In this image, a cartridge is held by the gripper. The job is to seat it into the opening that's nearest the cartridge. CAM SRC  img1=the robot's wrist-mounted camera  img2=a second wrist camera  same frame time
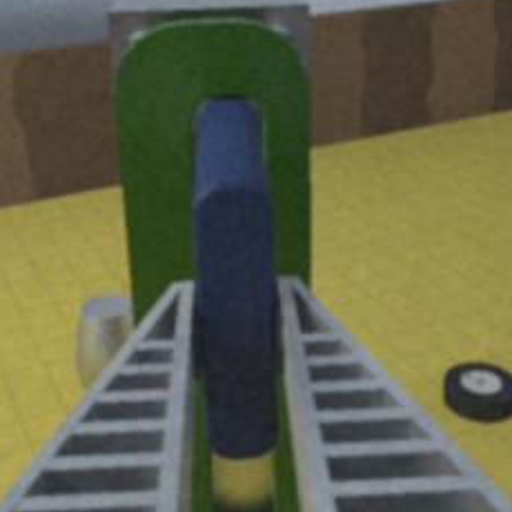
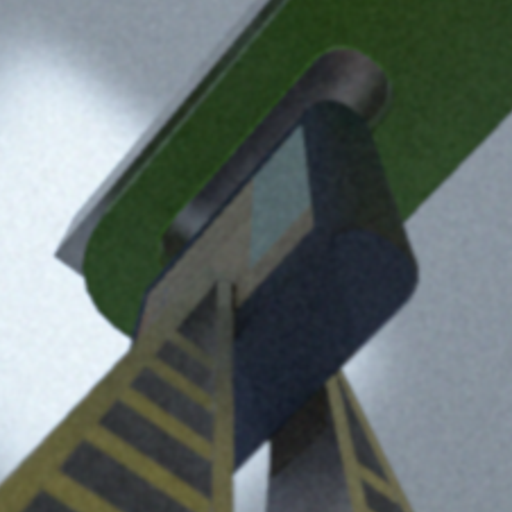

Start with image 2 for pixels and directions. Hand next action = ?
Move the cartridge 2.8 mm right and 3.1 mm towards the camera. Then slide it straight in.

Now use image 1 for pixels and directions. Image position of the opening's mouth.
(231, 209)

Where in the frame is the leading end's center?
(232, 213)

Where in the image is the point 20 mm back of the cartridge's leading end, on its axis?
(234, 258)

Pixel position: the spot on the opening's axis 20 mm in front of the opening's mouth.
(232, 250)

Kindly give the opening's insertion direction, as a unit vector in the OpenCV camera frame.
[-0.03, -0.33, 0.94]

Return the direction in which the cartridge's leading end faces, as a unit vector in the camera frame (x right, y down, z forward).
[-0.03, -0.33, 0.94]

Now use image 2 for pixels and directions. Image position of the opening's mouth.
(271, 175)

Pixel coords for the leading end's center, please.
(253, 221)

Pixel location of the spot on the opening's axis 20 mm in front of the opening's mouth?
(272, 225)

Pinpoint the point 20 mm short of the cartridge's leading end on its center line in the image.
(250, 283)

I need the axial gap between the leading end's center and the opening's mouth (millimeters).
11.9

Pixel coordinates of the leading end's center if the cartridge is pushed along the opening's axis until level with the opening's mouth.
(254, 192)

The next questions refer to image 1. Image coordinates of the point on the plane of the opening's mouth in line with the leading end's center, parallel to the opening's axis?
(231, 191)
